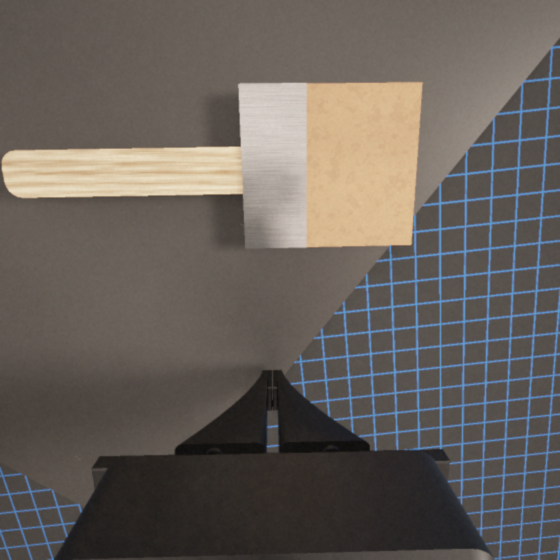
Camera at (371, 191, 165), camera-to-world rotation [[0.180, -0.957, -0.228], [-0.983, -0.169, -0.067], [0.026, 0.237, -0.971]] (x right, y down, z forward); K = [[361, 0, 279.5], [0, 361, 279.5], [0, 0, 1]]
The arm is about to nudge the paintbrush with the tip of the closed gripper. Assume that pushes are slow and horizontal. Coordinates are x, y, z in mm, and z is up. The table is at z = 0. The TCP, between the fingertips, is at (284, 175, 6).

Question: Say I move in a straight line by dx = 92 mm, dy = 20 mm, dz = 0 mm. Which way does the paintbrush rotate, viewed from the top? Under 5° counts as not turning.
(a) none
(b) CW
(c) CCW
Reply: a

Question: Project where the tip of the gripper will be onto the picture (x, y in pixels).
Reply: (264, 179)

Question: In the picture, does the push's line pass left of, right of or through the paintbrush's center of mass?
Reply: Through it
